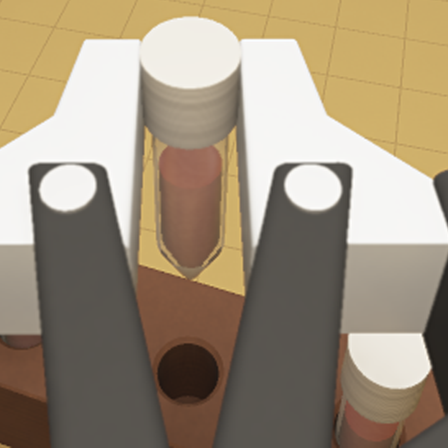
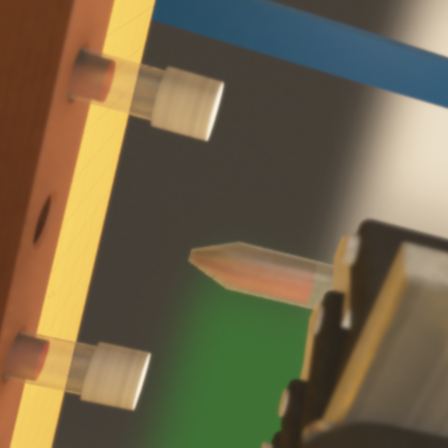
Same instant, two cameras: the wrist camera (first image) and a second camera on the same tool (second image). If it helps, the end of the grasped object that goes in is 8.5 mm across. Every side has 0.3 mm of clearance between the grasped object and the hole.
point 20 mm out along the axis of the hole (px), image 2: (162, 248)
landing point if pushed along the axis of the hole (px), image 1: (190, 366)
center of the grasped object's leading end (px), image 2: (190, 254)
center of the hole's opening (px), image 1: (187, 370)
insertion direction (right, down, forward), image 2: [-0.94, -0.27, -0.19]
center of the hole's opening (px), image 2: (45, 220)
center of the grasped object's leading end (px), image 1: (190, 272)

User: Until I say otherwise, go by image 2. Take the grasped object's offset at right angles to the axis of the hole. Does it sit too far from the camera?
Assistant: Yes.

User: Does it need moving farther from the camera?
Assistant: No.
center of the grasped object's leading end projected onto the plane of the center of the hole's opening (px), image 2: (46, 219)
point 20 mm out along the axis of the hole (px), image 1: (187, 296)
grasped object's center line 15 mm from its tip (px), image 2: (272, 274)
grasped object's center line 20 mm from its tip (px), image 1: (190, 174)
